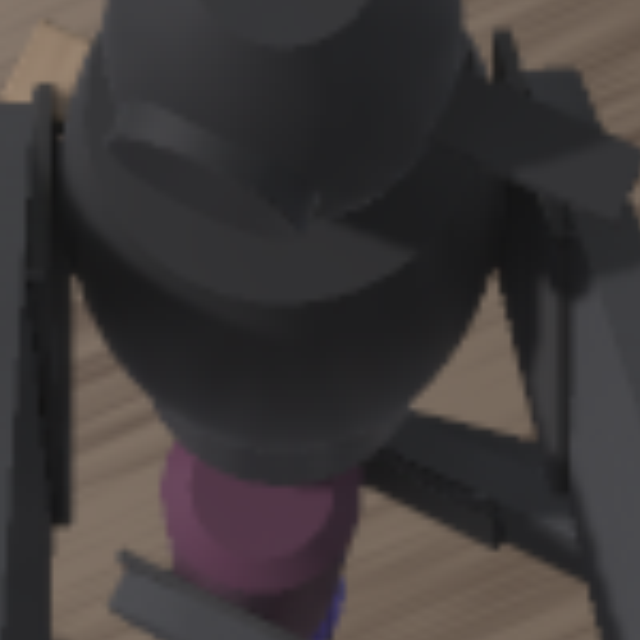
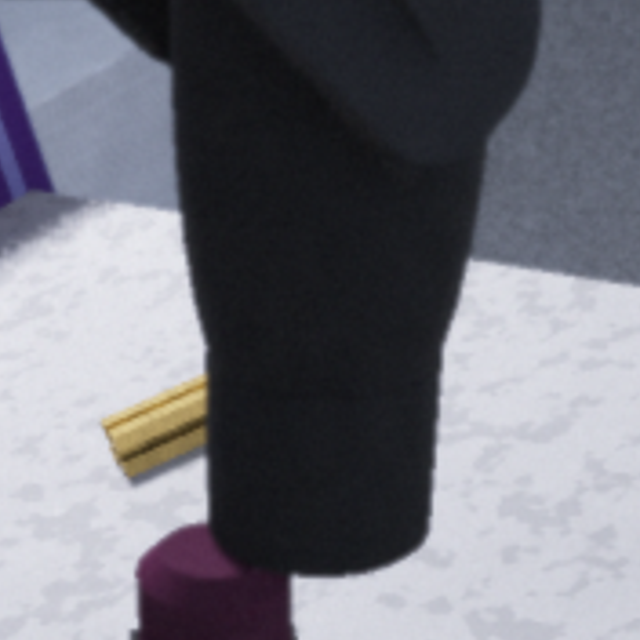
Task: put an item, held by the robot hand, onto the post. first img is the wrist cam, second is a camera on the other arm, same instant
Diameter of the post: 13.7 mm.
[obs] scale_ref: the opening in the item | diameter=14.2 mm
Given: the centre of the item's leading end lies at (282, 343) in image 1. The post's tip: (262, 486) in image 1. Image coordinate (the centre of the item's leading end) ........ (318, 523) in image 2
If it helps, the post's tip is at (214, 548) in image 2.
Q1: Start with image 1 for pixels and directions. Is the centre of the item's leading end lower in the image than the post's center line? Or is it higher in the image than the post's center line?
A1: Higher
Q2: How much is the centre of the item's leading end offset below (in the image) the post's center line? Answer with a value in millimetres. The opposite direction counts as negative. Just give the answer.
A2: -9.7
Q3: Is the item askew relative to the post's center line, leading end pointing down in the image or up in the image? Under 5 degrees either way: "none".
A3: none
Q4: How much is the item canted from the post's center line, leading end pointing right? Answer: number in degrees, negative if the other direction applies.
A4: 1
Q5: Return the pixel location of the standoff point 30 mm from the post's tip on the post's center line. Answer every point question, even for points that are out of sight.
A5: (266, 414)
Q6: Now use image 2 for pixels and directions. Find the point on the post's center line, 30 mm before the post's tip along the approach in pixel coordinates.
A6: (210, 200)
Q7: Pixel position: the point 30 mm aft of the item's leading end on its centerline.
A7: (328, 176)
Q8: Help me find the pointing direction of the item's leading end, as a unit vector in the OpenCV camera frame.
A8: [0.02, 0.82, 0.57]
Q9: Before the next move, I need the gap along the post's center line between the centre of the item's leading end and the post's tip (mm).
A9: 0.3 mm
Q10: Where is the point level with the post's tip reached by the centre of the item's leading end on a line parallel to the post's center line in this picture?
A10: (318, 526)
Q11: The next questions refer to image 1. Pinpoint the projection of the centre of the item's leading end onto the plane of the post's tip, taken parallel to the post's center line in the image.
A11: (282, 344)
